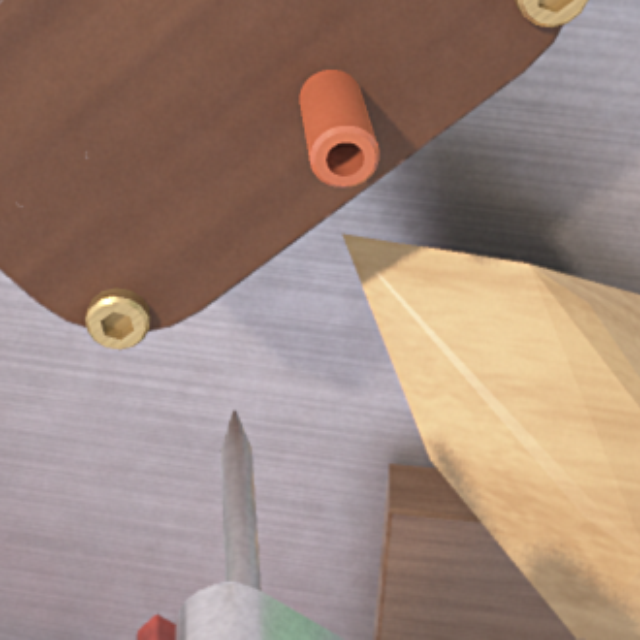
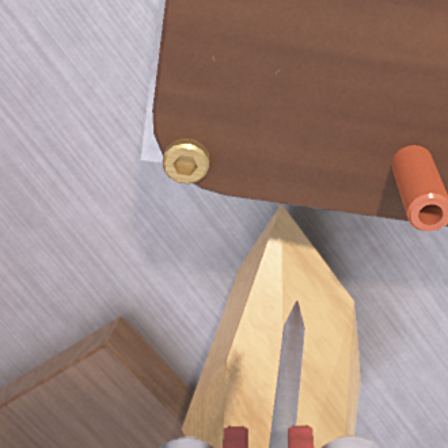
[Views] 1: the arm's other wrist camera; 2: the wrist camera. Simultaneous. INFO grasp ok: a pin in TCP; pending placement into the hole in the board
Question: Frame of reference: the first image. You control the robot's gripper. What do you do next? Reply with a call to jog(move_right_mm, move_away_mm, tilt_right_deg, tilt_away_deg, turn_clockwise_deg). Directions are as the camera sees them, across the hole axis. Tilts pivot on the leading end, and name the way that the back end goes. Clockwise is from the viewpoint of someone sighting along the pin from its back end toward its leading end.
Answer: jog(10.8, -13.3, 0, -11, 0)
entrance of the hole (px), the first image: (345, 159)
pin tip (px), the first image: (234, 411)
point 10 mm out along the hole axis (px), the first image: (360, 222)
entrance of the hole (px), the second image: (430, 214)
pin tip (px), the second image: (297, 301)
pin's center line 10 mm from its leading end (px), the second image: (288, 383)
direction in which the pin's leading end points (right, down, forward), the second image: [0.12, -0.53, 0.84]
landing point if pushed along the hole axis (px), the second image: (292, 229)
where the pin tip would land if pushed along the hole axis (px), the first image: (232, 310)
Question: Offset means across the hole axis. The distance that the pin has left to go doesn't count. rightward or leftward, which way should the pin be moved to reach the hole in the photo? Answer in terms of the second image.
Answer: rightward
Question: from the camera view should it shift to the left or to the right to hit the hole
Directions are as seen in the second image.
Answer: to the right
